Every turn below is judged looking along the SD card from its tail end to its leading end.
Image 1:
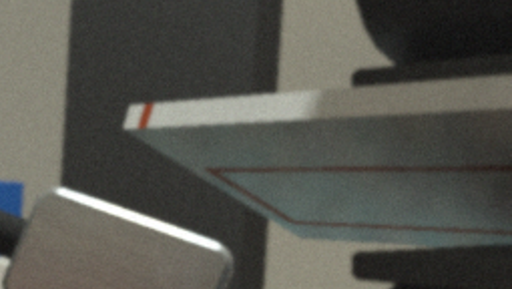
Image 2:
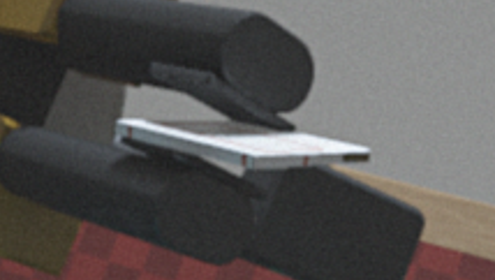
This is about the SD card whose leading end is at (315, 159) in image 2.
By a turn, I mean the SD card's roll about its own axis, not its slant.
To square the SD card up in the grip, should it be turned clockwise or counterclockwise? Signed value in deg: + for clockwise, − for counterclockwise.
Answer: -23
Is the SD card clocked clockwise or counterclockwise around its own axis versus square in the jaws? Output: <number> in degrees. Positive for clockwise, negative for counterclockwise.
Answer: 23
